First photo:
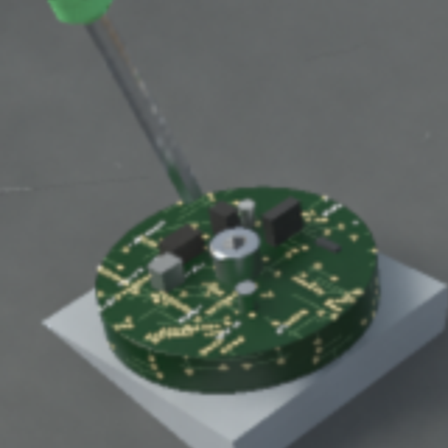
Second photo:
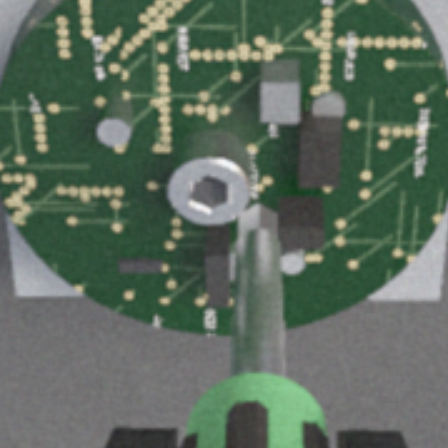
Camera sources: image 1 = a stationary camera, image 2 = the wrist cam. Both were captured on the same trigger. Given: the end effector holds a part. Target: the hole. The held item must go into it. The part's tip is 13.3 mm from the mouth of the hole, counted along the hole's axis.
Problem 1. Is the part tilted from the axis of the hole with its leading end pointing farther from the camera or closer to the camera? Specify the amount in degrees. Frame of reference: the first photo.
farther, 10 degrees
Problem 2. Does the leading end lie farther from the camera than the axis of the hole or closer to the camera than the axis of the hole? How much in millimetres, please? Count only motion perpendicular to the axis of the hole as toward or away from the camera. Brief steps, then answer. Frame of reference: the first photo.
The first photo: leading end at (192, 195), hole at (234, 242)
The second photo: leading end at (258, 223), hole at (209, 194)
Let g be the gap along the axis, d the offset away from the first photo's camera, and s the offset to the right in the first photo
s ≈ -8.1 mm
In the first photo it looks 12.7 mm out along the axis: 0.83 g + 0.56 d + 0.01 s = 12.7
In the second photo it looks 6.9 mm across the axis (right is positive): 0.84 d - 0.54 s = 6.9
Solving: g = 13.4 mm, d = 3.0 mm
=> farther, 3.0 mm
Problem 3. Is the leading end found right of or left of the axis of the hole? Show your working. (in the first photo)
Leading end at (192, 195), hole at (234, 242)
Gap along the axis ≈ 13.3 mm
Pushed straight in, it lands at (200, 241)
Its miss has a component of 33.0 px left
Scale that way ≈ 4.05 px/mm
Offset = 33.0 / 4.05 = 8.1 mm
=> left
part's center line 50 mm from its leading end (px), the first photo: (105, 35)
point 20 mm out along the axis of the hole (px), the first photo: (222, 171)
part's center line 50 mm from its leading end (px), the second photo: (257, 390)
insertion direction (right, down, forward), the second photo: [0.01, -0.61, 0.79]
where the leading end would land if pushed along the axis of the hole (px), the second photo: (259, 168)
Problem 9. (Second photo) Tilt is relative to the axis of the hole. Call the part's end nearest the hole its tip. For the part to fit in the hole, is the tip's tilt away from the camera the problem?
Yes
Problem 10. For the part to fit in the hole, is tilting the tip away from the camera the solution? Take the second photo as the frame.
No
